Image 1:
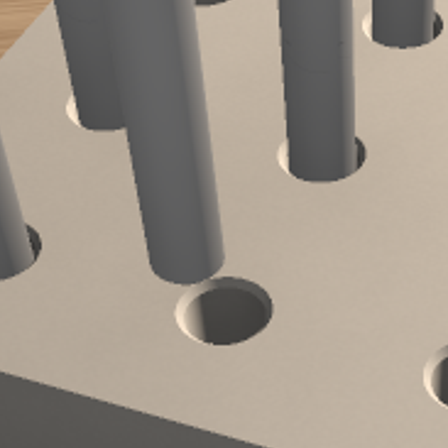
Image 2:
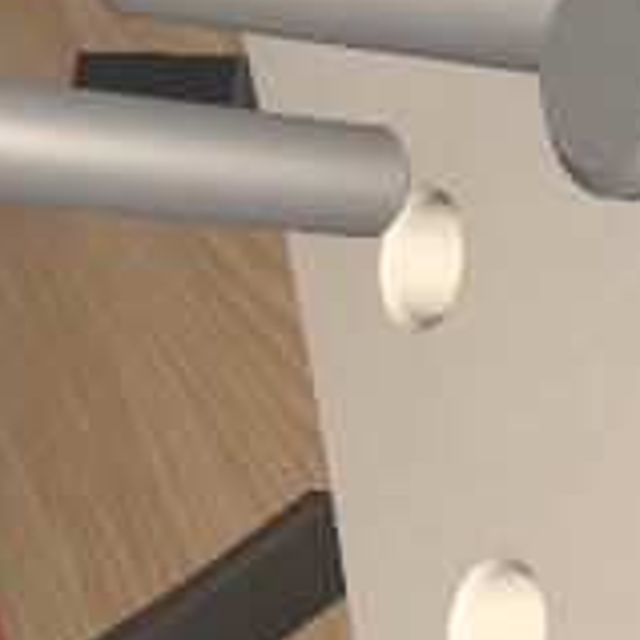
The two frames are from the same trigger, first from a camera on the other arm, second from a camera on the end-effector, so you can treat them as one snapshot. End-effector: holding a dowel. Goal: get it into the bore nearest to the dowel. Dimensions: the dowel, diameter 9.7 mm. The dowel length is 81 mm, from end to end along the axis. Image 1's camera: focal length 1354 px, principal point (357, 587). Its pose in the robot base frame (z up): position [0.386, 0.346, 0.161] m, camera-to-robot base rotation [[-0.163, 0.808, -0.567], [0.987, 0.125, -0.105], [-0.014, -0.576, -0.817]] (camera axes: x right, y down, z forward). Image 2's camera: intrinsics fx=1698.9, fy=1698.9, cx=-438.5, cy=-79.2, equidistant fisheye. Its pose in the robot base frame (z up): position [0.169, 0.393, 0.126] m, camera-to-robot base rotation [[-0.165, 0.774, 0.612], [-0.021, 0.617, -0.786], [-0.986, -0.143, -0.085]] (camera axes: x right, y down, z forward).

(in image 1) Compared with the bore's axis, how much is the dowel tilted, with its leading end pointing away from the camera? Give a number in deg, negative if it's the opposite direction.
0
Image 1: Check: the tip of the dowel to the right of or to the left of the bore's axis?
Left
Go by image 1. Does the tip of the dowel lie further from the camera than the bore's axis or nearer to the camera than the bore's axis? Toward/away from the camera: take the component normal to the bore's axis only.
Further
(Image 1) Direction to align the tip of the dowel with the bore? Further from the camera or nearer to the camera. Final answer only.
Nearer
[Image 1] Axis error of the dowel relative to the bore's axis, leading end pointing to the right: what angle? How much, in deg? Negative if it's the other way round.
0
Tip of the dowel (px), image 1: (188, 264)
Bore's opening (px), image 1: (224, 310)
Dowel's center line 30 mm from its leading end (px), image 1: (156, 56)
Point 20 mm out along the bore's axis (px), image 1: (208, 184)
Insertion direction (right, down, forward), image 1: [0.01, 0.58, 0.82]
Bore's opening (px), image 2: (420, 258)
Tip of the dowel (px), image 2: (383, 183)
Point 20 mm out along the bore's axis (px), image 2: (224, 242)
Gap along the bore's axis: 4 mm
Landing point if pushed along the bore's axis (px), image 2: (420, 186)
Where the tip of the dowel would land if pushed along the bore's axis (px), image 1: (191, 287)
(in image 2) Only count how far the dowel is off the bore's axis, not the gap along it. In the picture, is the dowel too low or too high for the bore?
It's too high in the picture.
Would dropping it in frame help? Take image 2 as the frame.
Yes
